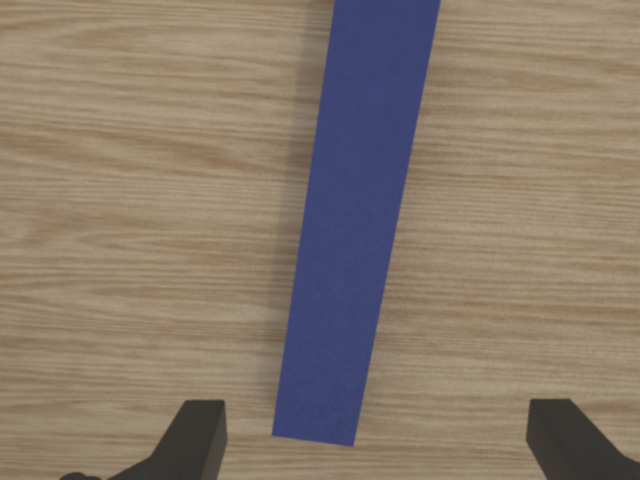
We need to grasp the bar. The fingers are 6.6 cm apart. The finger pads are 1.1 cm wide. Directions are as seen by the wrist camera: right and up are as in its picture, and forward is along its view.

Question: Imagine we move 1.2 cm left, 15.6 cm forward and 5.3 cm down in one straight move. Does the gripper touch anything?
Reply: No
